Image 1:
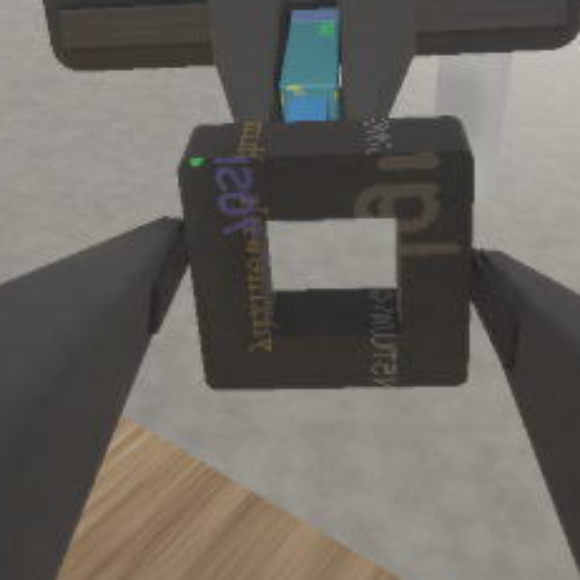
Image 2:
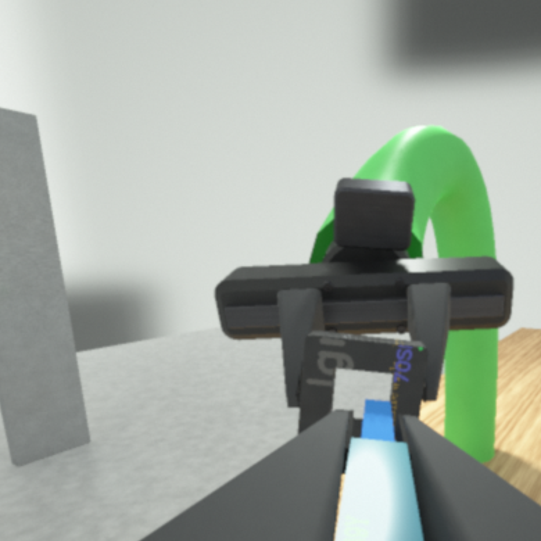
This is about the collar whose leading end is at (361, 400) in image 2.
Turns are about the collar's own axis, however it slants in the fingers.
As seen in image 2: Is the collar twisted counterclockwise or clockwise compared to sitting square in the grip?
Clockwise
